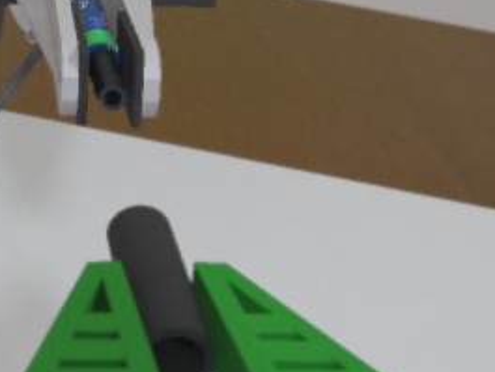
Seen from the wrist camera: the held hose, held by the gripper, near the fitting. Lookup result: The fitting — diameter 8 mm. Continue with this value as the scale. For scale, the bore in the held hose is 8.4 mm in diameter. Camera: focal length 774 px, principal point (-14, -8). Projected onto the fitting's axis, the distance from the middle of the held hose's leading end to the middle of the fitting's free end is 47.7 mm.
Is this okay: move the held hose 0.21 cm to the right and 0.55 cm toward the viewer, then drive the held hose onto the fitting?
Not yet. Swing the held hose's rear end 5 deg toward the viewer, pivoting on its leading end. Then make that move, and push it straight on.
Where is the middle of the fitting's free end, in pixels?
(112, 98)
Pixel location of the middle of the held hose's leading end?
(138, 232)
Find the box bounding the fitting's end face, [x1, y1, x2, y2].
[99, 85, 126, 110]
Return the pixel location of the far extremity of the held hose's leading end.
(145, 258)
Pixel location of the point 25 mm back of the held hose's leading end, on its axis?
(168, 337)
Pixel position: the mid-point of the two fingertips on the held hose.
(155, 280)
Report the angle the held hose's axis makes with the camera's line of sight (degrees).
36 deg
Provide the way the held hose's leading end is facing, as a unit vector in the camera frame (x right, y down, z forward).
[0.02, -0.31, 0.95]
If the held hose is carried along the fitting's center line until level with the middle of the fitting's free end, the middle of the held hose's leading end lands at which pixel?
(109, 121)
